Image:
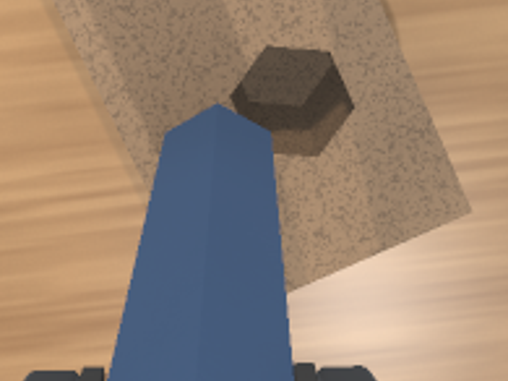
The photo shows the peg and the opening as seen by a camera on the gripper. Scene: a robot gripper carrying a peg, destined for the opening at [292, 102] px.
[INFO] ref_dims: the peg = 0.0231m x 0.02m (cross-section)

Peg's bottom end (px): [218, 161]
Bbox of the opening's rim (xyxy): [232, 46, 352, 156]
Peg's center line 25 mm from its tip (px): [215, 212]
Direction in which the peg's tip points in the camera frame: [0.01, -0.21, 0.98]
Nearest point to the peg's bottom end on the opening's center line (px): [294, 110]
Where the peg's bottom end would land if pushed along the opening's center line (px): [218, 150]
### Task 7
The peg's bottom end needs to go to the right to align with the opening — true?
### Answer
Yes
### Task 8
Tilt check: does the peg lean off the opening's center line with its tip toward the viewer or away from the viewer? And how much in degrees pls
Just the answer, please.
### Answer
1.7 degrees toward
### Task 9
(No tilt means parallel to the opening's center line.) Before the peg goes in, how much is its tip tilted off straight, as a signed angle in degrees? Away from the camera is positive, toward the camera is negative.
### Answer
-1.7°
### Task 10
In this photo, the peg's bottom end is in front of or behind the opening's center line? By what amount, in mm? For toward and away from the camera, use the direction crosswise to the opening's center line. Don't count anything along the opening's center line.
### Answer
7.9 mm behind
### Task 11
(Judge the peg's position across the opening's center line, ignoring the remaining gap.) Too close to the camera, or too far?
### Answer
Too far.
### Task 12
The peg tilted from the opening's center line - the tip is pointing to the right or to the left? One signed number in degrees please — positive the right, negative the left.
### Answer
1.5
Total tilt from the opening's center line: 2.3 degrees
